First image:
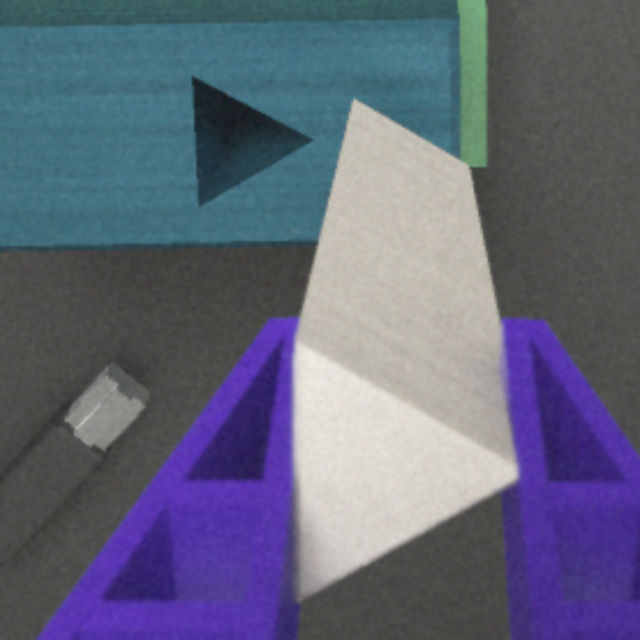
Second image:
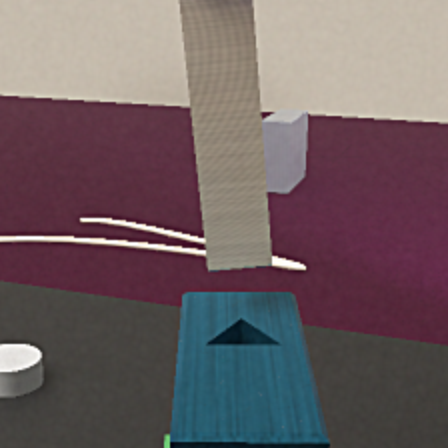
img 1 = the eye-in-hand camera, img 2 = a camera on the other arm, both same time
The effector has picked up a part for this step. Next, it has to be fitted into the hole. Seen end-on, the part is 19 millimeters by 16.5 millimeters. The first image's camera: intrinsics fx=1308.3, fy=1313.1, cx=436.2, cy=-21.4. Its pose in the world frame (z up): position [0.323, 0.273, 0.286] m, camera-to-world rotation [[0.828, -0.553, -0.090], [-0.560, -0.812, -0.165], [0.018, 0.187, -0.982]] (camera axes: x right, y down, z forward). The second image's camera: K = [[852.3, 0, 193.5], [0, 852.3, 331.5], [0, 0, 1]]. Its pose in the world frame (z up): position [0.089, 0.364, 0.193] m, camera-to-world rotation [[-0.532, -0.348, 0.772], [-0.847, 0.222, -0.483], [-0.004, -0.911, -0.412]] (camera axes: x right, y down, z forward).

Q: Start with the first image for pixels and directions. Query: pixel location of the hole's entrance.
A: [235, 141]
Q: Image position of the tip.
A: [391, 164]
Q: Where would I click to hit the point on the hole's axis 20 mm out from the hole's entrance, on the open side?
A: [215, 186]
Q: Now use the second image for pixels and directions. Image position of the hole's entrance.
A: [242, 335]
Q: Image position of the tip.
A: [240, 262]
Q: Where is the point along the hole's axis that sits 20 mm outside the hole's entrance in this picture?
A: [244, 268]
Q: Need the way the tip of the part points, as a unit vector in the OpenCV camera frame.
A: [0.11, 0.91, 0.40]
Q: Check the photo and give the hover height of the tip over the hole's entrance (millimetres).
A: 12.9 mm
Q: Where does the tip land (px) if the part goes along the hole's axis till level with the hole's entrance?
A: [239, 302]
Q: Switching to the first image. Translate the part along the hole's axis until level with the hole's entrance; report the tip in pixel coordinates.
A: [393, 136]
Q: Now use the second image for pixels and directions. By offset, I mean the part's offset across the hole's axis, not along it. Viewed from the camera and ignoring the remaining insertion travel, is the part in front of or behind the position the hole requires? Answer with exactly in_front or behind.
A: behind
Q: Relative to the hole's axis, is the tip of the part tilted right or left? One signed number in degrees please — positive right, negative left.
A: 6
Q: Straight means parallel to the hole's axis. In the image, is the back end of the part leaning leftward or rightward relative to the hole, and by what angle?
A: Leftward, 6°
